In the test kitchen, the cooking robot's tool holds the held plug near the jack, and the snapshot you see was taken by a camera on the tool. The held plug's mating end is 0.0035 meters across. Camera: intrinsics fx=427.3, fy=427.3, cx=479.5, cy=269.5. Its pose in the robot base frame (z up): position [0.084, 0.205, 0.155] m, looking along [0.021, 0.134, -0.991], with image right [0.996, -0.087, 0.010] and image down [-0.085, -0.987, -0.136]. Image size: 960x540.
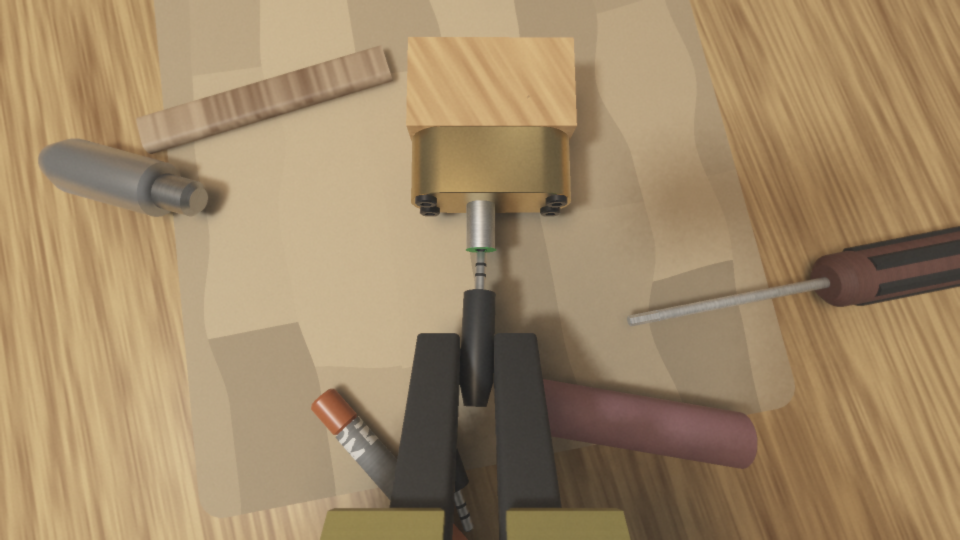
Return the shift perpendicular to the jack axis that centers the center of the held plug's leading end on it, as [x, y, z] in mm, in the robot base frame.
[-0.1, 0.0, 1.7]

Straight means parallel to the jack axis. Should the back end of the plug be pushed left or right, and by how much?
Right, 2°

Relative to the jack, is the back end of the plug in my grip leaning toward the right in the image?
No

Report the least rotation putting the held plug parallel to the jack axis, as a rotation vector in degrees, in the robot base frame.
[11, -1, 2]

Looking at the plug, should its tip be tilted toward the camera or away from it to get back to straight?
toward

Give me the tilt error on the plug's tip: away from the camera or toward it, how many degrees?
Away from the camera, 11°

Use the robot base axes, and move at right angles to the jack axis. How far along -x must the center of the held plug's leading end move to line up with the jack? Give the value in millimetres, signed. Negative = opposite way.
0.1

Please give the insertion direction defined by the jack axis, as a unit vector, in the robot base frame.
[0.08, 1.00, 0.00]

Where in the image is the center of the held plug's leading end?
(481, 252)

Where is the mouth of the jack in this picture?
(480, 249)

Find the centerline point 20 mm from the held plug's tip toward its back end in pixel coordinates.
(478, 312)

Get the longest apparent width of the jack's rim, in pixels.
12

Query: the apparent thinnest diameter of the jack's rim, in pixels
2

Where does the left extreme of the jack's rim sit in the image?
(474, 249)

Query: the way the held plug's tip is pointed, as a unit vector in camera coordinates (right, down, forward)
[0.04, -0.95, 0.32]

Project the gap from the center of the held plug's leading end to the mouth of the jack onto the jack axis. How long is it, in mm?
0.4 mm

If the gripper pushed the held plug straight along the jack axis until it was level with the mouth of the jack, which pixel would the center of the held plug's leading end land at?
(481, 250)

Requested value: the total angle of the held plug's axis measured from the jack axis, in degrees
11
